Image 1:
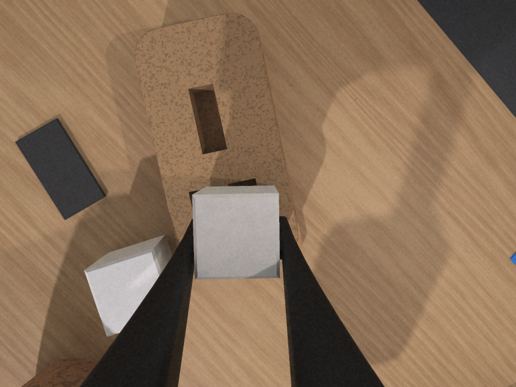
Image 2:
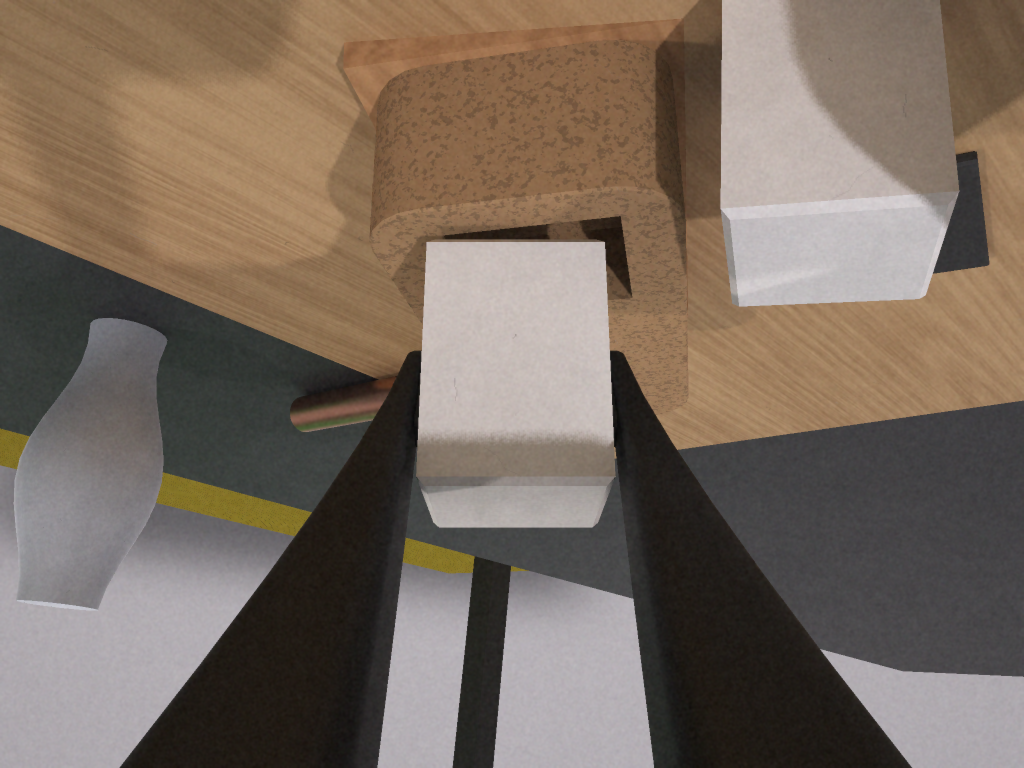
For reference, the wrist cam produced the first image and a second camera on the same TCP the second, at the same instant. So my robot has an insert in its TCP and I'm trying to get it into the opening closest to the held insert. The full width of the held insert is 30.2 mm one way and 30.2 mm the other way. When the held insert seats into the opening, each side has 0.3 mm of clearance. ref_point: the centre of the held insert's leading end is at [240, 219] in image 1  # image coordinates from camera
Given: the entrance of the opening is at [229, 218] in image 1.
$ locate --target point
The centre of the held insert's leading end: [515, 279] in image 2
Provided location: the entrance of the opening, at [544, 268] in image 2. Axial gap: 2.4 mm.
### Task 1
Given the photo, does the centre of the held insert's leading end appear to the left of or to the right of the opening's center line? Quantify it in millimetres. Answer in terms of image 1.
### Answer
5 mm right

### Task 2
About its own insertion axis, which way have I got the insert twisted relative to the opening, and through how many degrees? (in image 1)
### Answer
Clockwise, through 10.8 degrees.

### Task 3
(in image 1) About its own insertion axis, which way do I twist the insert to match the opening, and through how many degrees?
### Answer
Counterclockwise, through 10.8 degrees.
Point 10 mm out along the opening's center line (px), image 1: [227, 221]
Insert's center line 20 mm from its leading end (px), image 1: [239, 226]
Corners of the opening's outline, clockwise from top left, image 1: [188, 192], [255, 178], [269, 244], [203, 258]
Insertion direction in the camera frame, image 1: [0.00, -0.07, 1.00]
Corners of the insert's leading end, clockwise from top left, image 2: [434, 239], [596, 239], [585, 313], [446, 313]
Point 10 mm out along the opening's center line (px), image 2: [545, 317]
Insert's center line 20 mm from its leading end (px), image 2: [515, 378]
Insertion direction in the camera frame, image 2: [-0.01, -0.93, 0.36]
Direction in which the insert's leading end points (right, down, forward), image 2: [0.00, -0.93, 0.38]
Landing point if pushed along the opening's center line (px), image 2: [515, 268]
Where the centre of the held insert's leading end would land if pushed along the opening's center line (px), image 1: [241, 218]

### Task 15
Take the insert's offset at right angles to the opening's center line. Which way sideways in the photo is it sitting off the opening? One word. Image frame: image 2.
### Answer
left

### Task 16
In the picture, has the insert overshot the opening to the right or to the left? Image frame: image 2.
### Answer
It has overshot to the left.
